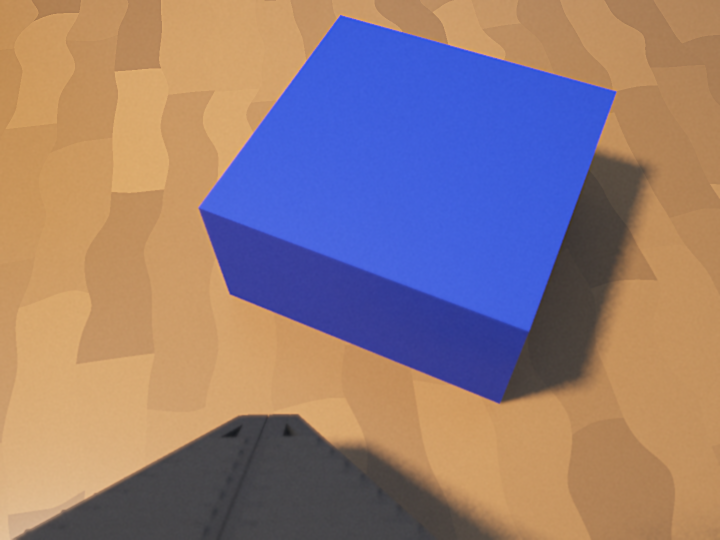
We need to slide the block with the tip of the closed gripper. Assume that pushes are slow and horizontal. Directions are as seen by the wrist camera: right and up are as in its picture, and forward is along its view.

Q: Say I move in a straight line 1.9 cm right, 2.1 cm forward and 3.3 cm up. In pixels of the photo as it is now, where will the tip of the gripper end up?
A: (387, 246)

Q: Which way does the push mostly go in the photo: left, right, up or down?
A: up

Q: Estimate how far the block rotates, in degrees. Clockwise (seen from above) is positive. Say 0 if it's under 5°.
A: 0

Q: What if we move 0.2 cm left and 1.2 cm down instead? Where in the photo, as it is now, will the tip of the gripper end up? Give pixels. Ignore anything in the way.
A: (256, 526)

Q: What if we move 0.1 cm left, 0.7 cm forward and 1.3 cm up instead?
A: (268, 363)
